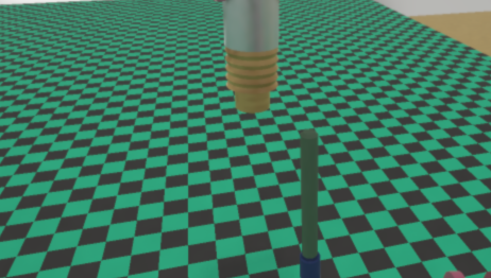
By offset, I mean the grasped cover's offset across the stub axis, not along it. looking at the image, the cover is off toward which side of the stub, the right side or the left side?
the left side
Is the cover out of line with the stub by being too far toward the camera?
No
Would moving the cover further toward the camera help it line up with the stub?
Yes
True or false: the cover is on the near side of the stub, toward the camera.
False
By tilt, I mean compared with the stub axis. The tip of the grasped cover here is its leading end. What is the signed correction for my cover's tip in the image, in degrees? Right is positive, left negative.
3.1°
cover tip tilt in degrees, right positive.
-3.1
